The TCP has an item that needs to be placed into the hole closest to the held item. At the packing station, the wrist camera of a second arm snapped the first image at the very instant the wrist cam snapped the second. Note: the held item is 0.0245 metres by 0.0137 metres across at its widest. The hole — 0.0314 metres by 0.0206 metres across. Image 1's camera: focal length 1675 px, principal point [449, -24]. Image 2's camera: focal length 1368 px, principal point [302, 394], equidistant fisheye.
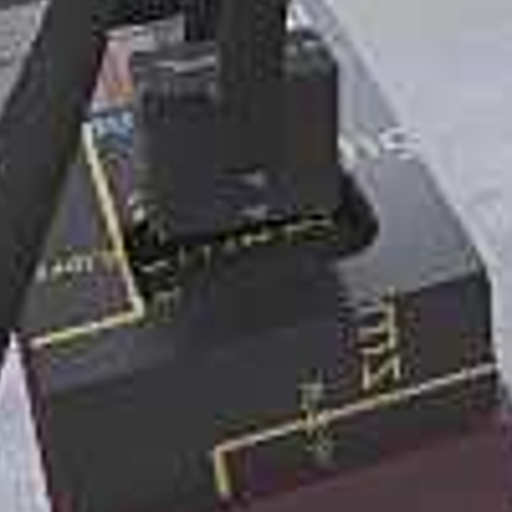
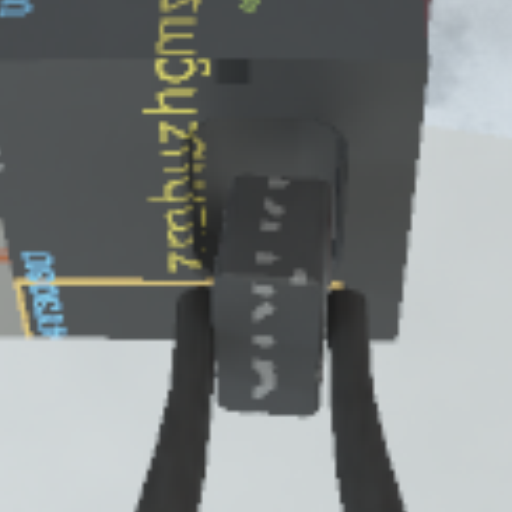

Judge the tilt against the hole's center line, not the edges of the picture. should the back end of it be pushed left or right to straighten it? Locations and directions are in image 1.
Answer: left

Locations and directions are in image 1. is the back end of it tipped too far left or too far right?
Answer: right

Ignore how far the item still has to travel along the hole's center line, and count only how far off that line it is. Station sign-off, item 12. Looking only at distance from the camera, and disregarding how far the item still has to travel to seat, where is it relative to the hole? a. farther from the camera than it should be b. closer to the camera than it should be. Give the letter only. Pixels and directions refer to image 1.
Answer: b

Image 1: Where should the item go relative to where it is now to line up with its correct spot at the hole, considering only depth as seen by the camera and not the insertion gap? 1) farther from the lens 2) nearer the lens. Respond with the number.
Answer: 1

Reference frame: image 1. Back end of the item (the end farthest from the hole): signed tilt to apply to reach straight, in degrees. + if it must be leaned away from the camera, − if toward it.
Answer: -6°

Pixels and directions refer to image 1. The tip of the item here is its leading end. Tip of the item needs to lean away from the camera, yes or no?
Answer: Yes

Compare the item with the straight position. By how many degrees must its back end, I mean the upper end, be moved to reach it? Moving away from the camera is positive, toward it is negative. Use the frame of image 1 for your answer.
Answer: -6°
